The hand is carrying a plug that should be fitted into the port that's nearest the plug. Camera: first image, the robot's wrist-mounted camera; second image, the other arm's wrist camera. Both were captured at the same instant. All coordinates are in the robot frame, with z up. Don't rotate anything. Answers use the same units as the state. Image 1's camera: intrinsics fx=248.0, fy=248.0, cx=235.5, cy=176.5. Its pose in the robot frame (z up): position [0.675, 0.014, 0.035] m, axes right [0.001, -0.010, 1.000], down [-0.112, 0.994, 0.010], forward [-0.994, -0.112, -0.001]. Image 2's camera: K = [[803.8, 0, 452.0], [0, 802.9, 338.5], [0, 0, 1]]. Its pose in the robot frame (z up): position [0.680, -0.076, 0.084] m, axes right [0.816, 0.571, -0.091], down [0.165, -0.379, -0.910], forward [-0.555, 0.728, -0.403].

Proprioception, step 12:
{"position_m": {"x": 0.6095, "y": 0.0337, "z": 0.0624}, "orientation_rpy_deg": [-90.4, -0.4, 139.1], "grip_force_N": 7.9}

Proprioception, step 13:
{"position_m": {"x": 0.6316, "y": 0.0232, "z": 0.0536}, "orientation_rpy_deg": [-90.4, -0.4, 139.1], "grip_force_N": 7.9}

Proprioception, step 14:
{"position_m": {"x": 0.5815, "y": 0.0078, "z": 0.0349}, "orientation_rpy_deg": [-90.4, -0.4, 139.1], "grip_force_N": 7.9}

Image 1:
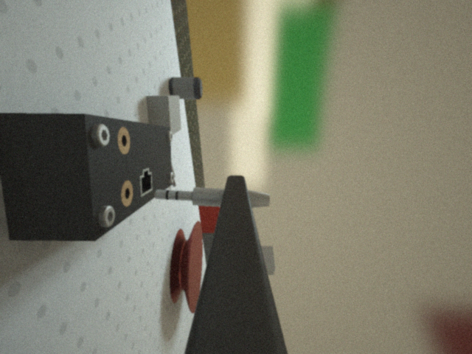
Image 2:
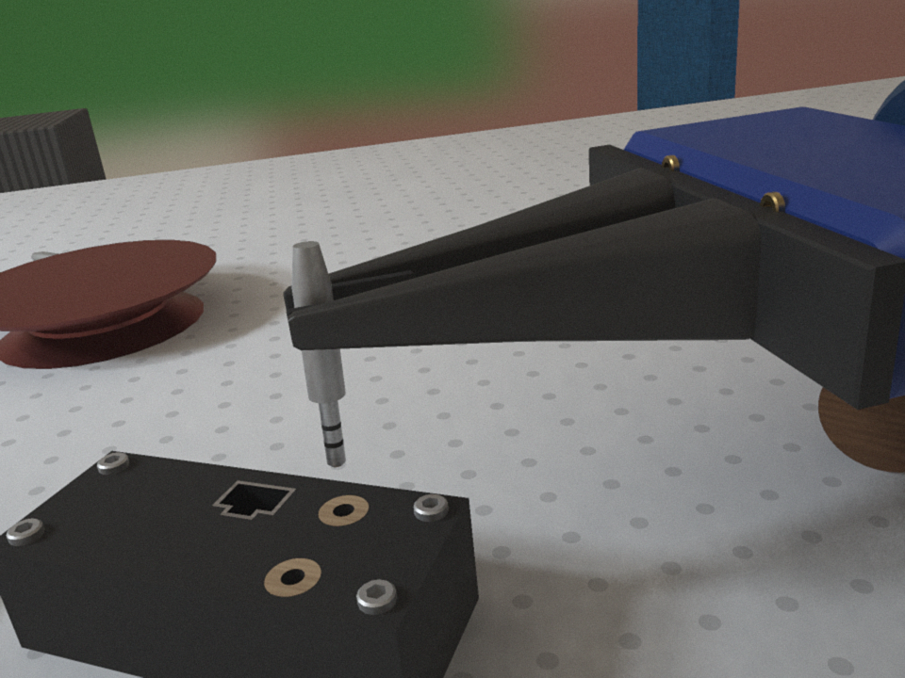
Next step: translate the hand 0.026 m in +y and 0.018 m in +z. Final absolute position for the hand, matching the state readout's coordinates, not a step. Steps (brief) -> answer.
Now at {"x": 0.5815, "y": 0.0078, "z": 0.0349}
Move by {"x": 0.0000, "y": 0.0260, "z": 0.0180}
x: 0.5815 + 0.0000 = 0.5815
y: 0.0078 + 0.0260 = 0.0338
z: 0.0349 + 0.0180 = 0.0529
Answer: {"x": 0.5815, "y": 0.0338, "z": 0.0529}
